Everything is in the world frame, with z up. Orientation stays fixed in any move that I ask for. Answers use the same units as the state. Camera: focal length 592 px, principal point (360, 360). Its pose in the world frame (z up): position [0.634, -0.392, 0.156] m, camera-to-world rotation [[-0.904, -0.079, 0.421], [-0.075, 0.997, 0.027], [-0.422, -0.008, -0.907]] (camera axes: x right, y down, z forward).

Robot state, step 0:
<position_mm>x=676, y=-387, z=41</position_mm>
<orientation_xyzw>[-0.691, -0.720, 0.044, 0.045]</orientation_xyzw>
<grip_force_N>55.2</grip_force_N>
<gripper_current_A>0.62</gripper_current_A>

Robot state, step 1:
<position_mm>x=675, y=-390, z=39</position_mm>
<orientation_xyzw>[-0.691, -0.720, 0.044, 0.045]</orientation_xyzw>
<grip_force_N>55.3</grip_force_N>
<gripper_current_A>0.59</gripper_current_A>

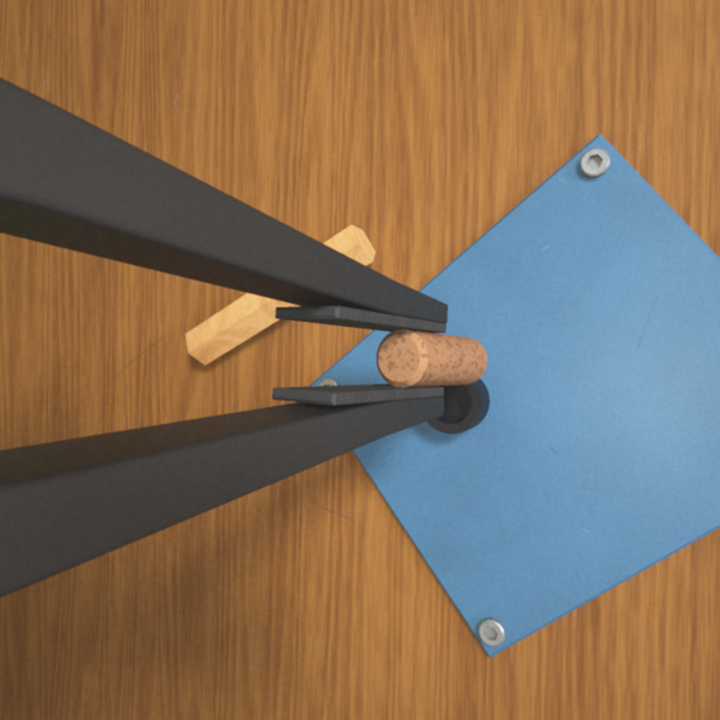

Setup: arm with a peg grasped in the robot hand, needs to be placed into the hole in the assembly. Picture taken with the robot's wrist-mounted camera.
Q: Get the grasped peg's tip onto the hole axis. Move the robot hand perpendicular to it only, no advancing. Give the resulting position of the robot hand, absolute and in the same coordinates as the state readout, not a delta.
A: x=681, y=-379, z=39
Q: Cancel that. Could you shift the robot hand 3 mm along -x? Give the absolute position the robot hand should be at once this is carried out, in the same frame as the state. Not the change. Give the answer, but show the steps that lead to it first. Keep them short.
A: Now at x=675, y=-390, z=39
Move by x=-3, y=0, z=0
x: 675 - 3 = 672
y: -390 + 0 = -390
z: 39 + 0 = 39
Final answer: x=672, y=-390, z=39
